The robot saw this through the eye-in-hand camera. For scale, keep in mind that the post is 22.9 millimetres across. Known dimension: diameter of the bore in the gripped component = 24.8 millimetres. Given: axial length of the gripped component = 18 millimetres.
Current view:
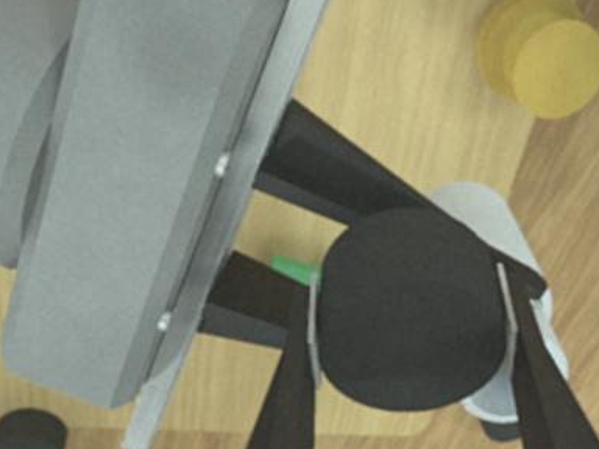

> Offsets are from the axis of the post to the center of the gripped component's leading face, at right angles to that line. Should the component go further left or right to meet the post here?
right
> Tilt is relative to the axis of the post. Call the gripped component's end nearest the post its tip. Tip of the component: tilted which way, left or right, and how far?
5° to the right
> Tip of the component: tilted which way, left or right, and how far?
5° to the right
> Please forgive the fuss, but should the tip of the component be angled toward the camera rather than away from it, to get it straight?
No
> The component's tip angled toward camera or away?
toward
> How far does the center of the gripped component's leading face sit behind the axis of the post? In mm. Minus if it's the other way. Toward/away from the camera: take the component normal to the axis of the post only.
-33
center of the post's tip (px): [513, 381]
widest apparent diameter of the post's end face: 109 px
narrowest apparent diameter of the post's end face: 82 px
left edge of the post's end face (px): [460, 396]
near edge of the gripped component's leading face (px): [381, 210]
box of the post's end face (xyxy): [459, 336, 566, 422]
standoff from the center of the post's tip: 4 mm
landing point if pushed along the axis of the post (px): [403, 265]
